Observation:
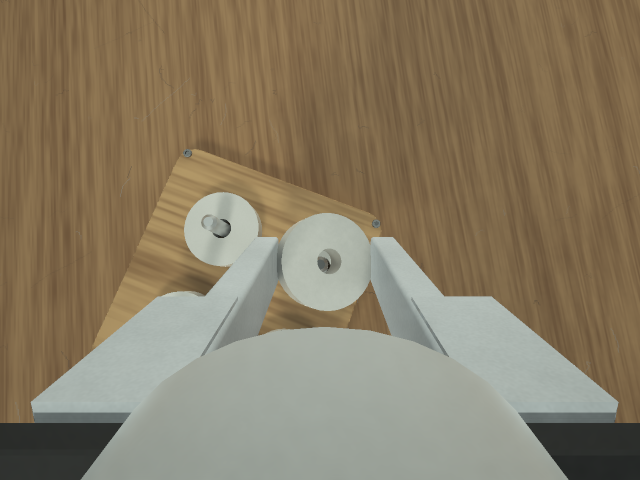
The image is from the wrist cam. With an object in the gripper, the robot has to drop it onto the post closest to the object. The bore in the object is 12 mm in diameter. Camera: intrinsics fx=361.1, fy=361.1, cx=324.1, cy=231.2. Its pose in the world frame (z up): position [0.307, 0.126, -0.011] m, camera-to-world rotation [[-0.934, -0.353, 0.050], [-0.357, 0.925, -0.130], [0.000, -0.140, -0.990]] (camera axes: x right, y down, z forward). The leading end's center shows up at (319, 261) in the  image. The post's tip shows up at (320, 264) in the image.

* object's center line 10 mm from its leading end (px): (326, 261)
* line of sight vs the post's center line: 3°
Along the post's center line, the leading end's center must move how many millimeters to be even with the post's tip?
Unclear from nearly end-on: probably 8 to 29 mm. A look from the side would settle it.
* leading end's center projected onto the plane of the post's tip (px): (320, 263)
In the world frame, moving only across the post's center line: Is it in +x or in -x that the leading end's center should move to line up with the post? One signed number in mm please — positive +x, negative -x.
-0.3
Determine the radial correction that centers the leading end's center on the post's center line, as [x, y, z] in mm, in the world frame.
[-0.3, 0.7, 0.0]
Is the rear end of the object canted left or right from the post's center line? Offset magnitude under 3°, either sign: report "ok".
right
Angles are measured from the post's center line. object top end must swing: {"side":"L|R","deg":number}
{"side":"L","deg":20}
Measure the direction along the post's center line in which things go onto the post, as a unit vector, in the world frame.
[0.00, 0.00, -1.00]
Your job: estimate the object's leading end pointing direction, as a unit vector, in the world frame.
[0.33, 0.08, -0.94]
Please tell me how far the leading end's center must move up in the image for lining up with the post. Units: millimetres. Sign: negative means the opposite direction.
-0.8
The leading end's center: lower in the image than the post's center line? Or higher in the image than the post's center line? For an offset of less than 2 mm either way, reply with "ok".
ok
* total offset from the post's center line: 0.8 mm
